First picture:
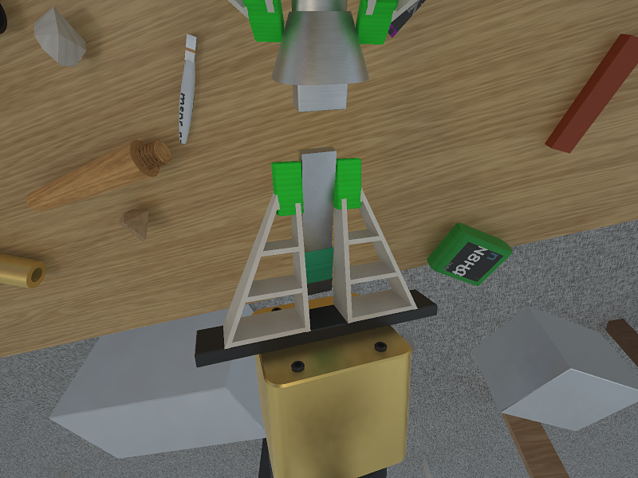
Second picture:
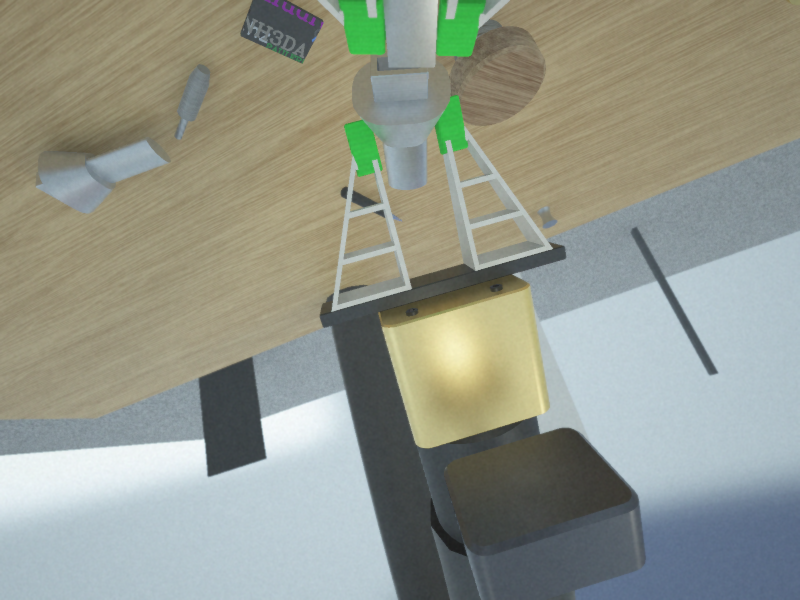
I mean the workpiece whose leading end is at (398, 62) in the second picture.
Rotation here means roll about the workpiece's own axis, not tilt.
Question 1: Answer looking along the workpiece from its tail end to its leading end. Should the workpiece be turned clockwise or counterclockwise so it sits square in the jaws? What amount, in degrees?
15° clockwise
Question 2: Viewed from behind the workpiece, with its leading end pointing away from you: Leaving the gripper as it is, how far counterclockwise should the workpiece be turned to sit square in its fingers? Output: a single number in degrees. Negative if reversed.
-15
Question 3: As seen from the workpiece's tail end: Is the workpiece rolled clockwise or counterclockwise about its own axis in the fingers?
counterclockwise
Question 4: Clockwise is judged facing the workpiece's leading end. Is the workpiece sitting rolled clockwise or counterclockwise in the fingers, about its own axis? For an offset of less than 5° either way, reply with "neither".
clockwise
